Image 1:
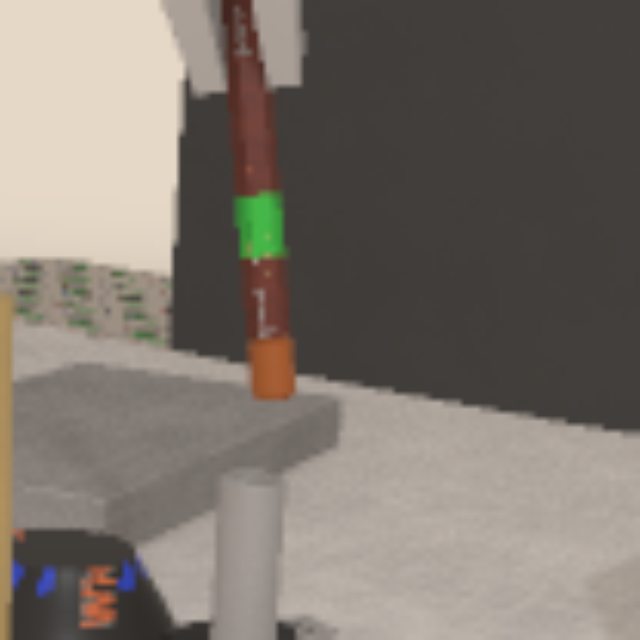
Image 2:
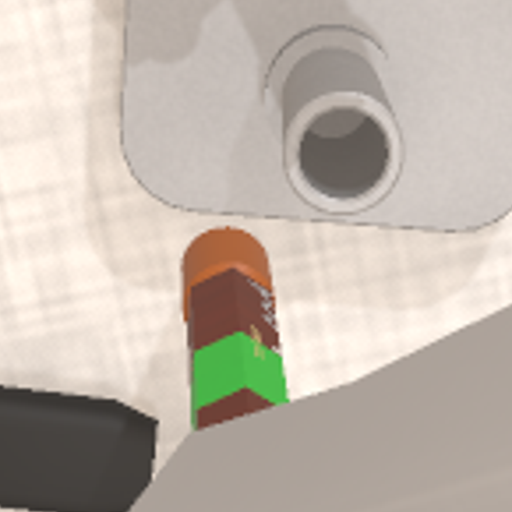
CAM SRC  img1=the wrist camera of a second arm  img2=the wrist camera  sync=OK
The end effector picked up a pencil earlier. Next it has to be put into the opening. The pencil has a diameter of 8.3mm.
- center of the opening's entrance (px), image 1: (252, 477)
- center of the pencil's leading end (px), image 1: (274, 398)
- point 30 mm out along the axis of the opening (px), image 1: (262, 312)
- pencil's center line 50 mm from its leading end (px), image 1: (253, 131)
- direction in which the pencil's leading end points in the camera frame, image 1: [0.08, 1.00, -0.04]
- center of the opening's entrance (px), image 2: (343, 154)
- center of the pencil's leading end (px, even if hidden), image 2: (224, 266)
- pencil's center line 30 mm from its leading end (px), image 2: (237, 394)
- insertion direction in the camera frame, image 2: [0.04, -0.37, 0.93]
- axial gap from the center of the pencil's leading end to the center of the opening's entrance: 12.0 mm
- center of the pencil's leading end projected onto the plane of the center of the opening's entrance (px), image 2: (228, 241)
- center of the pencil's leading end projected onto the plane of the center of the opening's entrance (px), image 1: (270, 461)
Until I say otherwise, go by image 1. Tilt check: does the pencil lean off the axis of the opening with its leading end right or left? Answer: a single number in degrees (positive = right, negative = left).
8
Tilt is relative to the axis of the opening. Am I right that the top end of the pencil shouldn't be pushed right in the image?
No
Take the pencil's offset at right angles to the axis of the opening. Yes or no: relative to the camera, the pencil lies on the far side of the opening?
Yes
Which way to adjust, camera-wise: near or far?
Near.
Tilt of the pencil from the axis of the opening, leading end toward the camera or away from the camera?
toward
